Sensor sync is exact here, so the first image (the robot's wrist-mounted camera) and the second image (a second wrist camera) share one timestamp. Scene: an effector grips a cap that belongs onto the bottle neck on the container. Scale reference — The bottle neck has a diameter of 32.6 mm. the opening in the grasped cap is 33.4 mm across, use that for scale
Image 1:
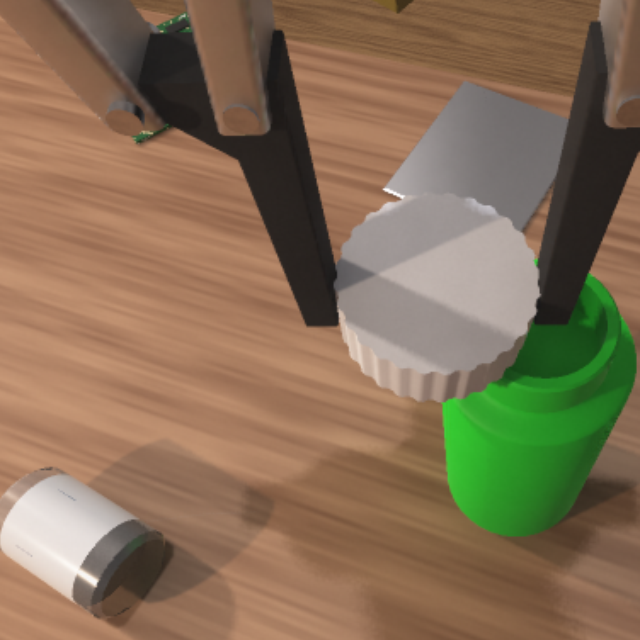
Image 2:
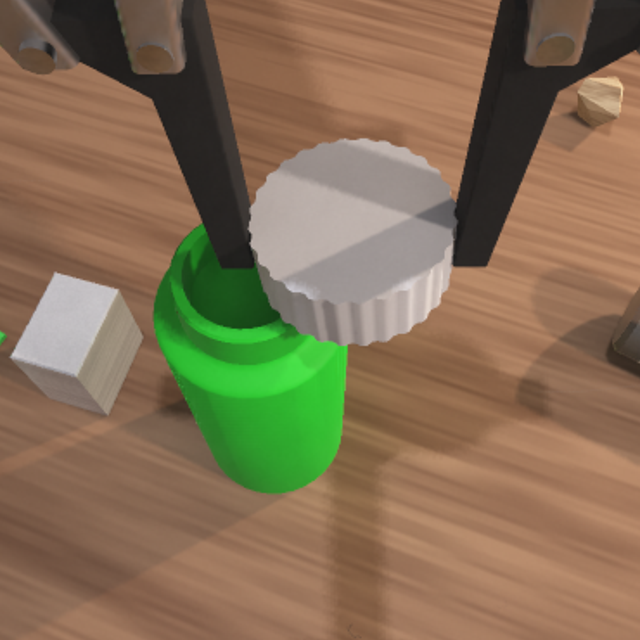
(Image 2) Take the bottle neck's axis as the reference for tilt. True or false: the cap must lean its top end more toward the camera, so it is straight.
True
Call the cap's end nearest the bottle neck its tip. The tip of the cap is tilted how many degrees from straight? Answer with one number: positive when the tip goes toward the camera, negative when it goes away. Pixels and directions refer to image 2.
+4°
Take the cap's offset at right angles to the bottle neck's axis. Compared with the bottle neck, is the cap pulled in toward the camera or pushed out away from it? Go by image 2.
Pulled in
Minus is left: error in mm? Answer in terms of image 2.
22.9 mm
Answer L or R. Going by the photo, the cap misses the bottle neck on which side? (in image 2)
R
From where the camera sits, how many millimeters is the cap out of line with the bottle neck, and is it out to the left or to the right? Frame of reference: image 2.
22.9 mm, to the right
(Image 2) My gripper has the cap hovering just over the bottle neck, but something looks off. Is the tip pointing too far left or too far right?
Too far right.
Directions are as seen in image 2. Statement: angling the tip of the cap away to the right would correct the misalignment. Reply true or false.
false
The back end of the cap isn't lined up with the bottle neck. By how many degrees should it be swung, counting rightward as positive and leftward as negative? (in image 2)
+5°
